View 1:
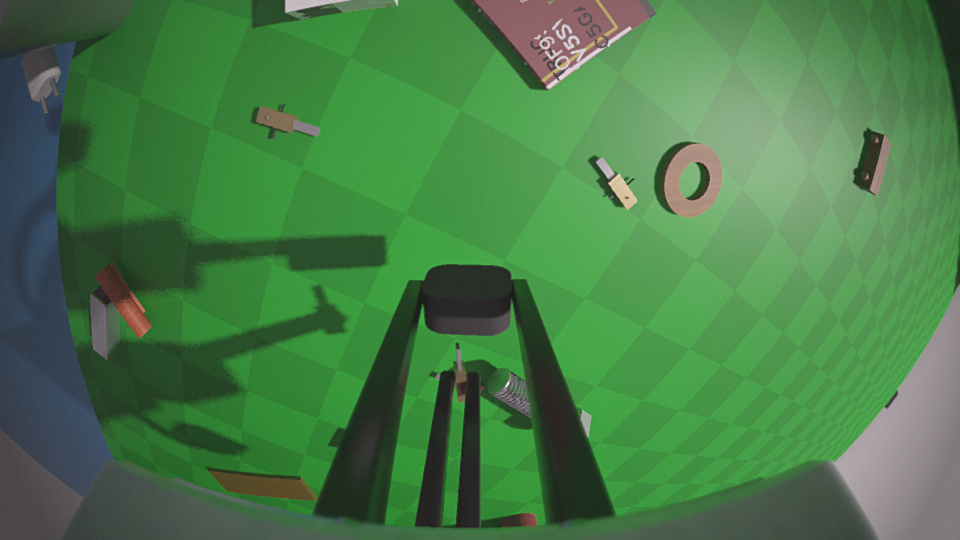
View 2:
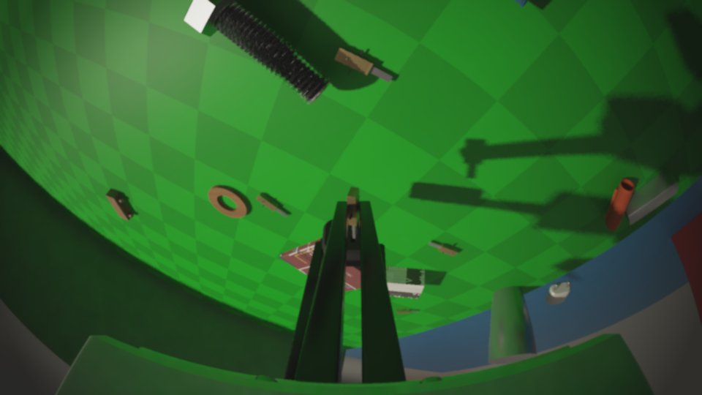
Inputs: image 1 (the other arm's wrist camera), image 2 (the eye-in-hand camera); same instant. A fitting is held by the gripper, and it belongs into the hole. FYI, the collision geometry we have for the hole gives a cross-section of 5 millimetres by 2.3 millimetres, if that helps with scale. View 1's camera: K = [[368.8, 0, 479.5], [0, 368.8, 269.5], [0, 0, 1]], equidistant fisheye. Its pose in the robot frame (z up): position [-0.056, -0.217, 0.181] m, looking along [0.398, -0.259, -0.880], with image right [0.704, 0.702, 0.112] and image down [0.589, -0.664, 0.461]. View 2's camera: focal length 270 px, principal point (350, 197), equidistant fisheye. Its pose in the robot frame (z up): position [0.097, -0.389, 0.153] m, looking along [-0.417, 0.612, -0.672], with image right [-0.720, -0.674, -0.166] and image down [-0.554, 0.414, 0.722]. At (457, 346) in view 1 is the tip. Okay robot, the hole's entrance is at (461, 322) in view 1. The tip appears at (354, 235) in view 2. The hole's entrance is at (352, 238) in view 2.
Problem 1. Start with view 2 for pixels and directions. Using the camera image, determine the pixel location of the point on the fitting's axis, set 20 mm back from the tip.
(353, 211)

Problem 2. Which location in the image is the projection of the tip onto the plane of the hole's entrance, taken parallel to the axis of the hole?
(355, 244)

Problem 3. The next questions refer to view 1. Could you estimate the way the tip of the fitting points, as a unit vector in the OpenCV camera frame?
[-0.01, -0.83, -0.55]

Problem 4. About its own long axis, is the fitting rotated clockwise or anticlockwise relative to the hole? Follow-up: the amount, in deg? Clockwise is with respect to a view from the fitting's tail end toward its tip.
Hard to tell from this view: somewhere between 28 degrees clockwise and 10 degrees anticlockwise. A closer look or another angle would help.

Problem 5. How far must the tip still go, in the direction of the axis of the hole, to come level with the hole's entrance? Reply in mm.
9 mm

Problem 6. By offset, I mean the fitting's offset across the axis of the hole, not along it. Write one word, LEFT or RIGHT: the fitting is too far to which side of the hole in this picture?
LEFT

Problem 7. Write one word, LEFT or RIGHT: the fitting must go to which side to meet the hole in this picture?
RIGHT

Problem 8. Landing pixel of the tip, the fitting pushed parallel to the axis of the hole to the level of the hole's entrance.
(457, 328)

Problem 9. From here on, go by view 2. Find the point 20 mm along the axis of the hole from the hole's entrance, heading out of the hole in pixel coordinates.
(351, 219)

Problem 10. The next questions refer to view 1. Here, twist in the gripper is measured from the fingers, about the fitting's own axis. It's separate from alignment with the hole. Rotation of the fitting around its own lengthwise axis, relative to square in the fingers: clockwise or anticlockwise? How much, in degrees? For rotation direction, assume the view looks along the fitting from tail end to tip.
Can't tell exactly from this view: somewhere between 35 degrees clockwise and 4 degrees anticlockwise. A closer look or another angle would help.

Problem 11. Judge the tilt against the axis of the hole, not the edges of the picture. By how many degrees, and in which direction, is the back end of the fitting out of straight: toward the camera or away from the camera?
7°, away from the camera

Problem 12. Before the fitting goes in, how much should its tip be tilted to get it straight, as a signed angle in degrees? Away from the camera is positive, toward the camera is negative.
+7°

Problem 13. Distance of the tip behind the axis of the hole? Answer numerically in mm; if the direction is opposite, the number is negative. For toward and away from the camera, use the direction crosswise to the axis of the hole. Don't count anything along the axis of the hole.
-4
